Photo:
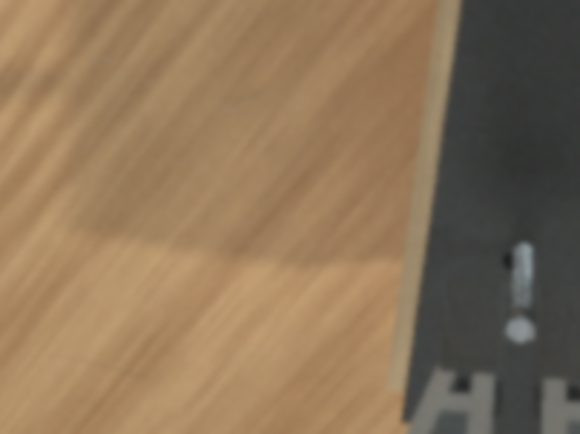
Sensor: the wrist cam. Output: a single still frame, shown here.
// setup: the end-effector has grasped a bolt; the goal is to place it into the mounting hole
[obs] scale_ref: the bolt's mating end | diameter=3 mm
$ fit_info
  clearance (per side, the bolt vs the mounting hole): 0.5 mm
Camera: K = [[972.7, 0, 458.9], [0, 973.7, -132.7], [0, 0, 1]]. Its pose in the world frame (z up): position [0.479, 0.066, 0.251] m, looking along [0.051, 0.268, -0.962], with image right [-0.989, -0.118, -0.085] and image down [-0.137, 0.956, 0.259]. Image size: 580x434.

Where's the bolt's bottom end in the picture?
(522, 250)
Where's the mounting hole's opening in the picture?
(512, 261)
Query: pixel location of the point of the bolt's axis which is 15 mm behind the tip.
(520, 309)
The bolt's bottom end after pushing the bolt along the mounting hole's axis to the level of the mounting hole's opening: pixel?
(522, 246)
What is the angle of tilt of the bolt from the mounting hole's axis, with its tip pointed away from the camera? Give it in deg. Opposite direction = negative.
0
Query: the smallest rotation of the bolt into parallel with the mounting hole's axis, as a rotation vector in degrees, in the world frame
[0, 0, 0]
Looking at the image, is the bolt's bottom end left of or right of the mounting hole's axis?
Right
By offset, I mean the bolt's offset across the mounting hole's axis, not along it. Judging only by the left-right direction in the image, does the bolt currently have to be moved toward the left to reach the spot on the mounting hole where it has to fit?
Yes
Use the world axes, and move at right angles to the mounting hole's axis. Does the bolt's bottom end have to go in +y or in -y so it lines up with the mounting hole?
+y
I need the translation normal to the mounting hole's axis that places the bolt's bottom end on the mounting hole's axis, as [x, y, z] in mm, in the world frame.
[1.4, 3.4, 0.0]
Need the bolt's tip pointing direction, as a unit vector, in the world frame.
[0.00, 0.00, -1.00]
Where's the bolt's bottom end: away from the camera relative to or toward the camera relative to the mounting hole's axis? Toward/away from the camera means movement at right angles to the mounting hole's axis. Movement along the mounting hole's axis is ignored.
Toward
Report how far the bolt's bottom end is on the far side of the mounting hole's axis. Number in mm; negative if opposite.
-3.3
